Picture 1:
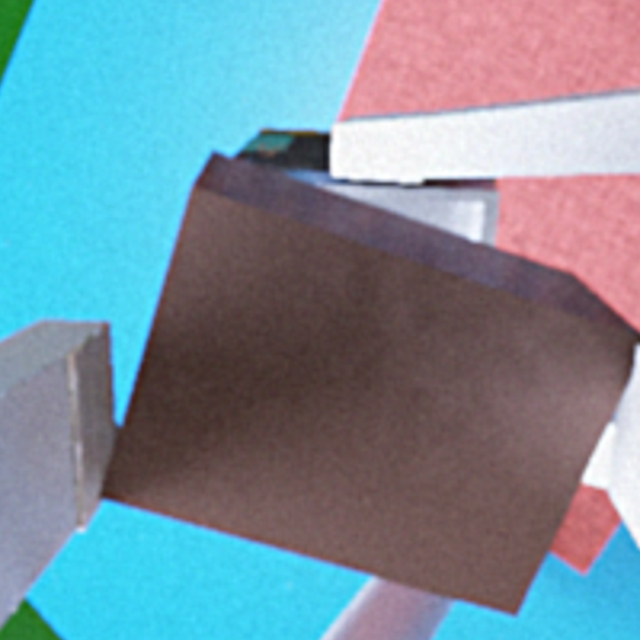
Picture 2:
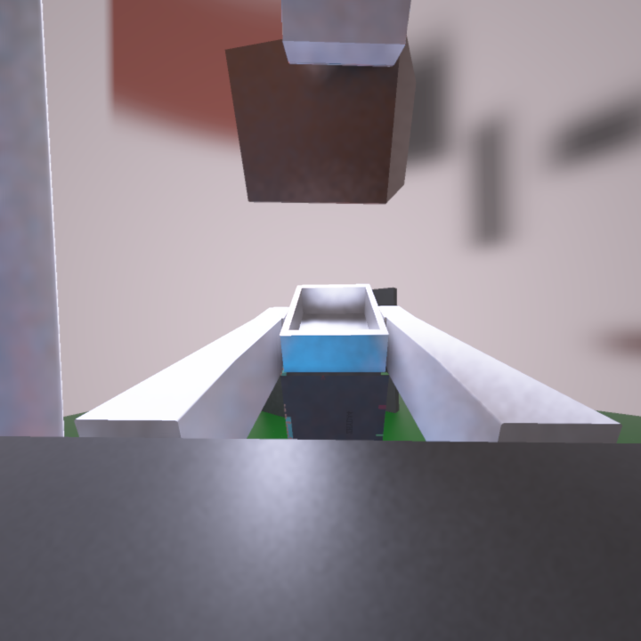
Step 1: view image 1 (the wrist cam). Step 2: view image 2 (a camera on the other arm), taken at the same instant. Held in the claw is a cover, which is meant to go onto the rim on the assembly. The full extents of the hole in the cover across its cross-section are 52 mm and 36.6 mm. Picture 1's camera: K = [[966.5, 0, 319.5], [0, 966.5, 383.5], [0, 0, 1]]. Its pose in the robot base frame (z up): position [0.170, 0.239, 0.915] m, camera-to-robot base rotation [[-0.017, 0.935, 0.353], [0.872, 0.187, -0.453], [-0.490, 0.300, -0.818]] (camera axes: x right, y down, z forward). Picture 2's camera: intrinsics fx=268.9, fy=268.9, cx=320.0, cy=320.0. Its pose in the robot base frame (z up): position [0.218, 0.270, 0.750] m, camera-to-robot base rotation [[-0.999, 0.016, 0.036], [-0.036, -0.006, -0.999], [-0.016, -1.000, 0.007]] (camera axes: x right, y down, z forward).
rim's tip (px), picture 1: (355, 281)
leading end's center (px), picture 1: (351, 337)
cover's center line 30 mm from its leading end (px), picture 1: (367, 415)
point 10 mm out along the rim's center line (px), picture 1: (354, 296)
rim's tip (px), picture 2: (333, 304)
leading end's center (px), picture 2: (339, 192)
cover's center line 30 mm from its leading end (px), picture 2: (340, 78)
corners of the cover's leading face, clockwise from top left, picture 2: (248, 202), (314, 185), (404, 185), (386, 204)
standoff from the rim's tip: 42.1 mm
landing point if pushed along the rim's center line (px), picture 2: (339, 304)
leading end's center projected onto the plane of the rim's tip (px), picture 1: (356, 268)
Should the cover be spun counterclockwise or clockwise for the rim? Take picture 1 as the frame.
Counterclockwise
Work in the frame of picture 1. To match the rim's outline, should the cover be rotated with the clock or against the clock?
against
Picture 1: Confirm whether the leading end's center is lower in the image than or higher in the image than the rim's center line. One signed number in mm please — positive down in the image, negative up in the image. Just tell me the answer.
-2.5
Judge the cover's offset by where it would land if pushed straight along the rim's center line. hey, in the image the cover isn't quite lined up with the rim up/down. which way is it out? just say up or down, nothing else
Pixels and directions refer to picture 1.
up
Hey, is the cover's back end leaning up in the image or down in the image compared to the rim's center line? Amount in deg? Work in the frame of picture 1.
0 degrees
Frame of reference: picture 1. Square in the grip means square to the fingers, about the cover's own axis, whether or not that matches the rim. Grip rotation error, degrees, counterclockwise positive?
-19°
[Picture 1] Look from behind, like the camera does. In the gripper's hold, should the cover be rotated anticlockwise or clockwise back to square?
It should be rotated anticlockwise by 19 degrees.
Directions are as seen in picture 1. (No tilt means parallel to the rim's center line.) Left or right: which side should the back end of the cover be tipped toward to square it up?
Left
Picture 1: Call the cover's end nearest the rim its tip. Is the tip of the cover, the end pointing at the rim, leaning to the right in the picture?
No
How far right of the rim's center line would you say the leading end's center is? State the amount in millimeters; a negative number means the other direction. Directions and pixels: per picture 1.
0.2
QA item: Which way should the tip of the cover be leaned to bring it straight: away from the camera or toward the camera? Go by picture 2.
The tip should be leaned 5° toward the camera.
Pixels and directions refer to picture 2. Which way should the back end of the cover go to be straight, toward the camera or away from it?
Away from the camera, by 5°.
